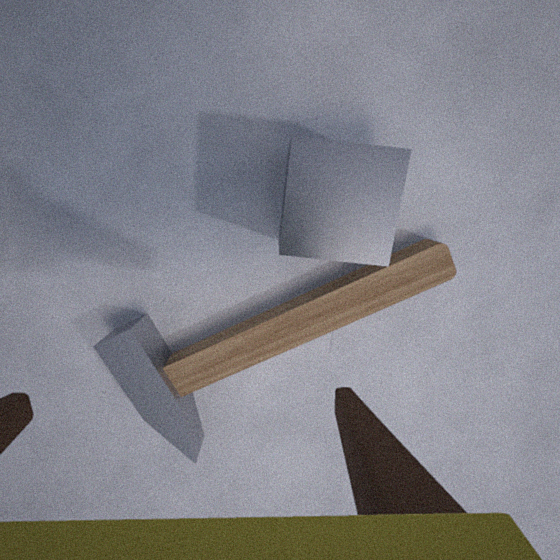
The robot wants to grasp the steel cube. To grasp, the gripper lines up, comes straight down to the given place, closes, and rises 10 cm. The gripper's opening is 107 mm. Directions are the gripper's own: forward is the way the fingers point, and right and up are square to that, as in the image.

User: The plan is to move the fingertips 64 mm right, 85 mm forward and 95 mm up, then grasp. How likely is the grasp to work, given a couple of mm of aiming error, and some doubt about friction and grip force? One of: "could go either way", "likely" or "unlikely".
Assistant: could go either way

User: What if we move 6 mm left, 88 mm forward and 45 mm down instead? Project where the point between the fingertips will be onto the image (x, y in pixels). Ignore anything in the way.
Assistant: [217, 379]

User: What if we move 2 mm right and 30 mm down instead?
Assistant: [196, 470]
